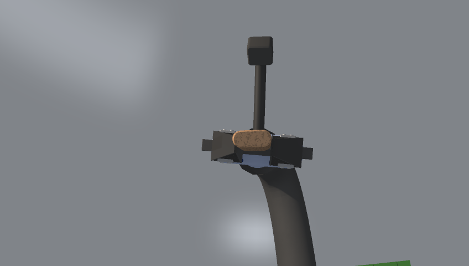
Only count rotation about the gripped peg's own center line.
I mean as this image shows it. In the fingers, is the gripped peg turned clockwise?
No
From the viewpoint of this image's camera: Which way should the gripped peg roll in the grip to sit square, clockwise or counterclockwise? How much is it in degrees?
Clockwise, 6°
